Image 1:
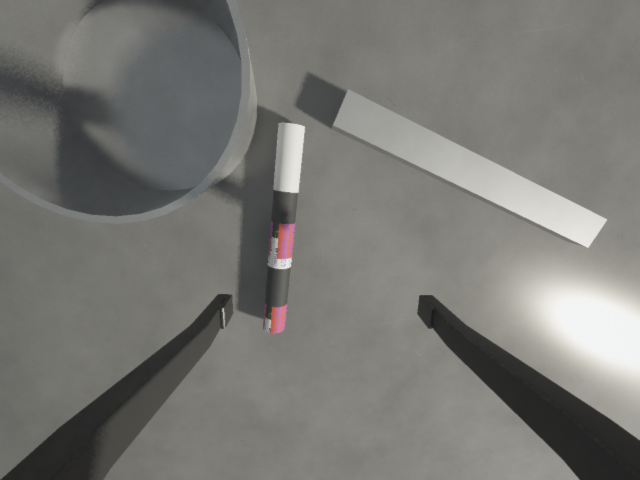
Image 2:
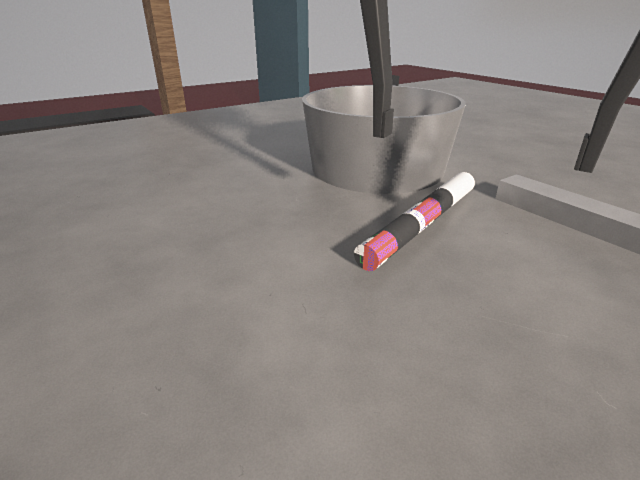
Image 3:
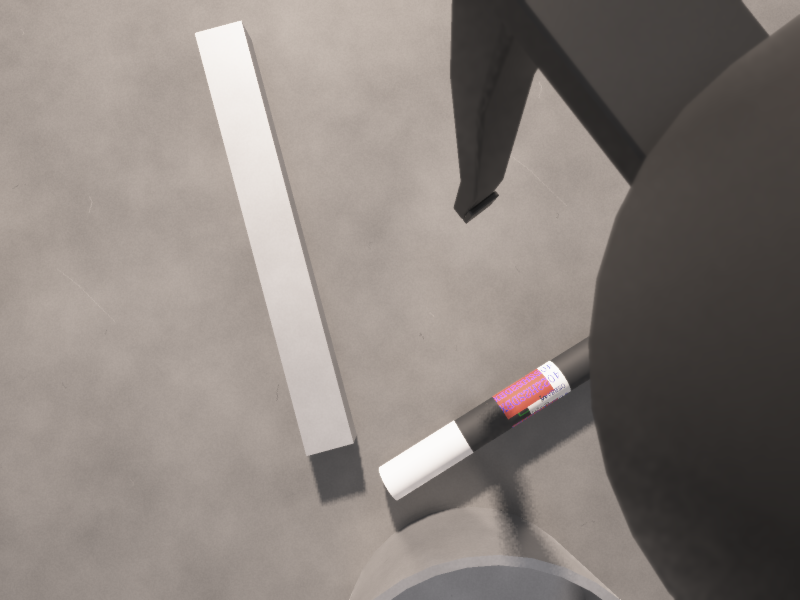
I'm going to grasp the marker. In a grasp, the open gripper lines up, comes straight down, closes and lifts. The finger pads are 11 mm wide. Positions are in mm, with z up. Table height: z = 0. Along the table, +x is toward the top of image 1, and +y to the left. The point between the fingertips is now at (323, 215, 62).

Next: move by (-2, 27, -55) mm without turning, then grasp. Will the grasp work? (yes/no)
yes

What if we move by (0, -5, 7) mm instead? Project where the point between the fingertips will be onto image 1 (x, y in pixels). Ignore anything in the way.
(338, 310)

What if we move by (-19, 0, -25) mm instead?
(324, 312)
